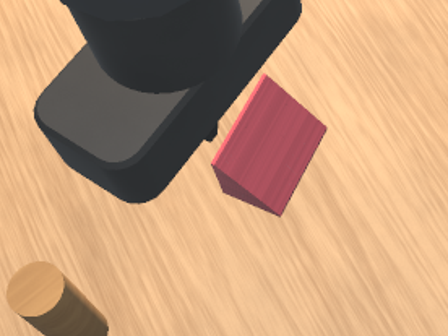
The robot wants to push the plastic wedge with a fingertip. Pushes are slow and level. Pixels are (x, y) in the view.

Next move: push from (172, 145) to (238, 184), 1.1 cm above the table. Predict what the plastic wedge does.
It slides, and turns counterclockwise by about 20° (seen from above).
